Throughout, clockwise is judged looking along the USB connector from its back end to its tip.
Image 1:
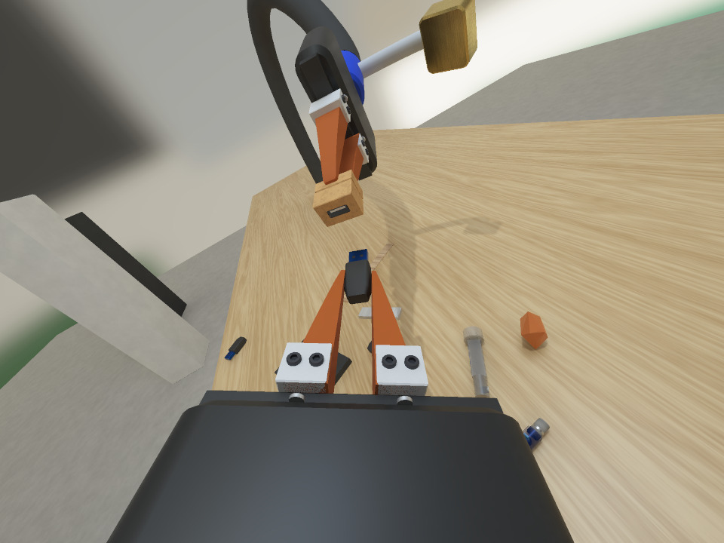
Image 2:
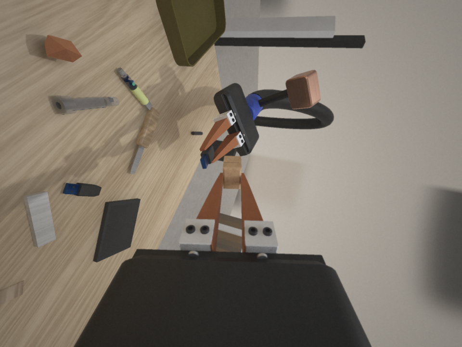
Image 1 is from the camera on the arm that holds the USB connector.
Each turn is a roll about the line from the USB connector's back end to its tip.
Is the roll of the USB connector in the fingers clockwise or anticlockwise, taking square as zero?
Anticlockwise
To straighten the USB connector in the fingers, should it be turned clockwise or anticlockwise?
Clockwise
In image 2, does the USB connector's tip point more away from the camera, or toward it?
Toward
